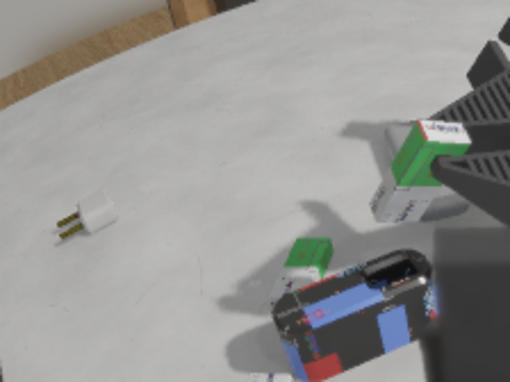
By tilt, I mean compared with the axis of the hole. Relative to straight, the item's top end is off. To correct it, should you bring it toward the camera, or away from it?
away
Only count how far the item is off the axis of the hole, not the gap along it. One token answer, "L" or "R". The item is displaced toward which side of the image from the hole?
R
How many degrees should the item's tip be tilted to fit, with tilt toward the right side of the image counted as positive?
28°
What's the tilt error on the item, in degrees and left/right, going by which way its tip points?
28° left
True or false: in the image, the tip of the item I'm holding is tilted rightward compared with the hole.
False
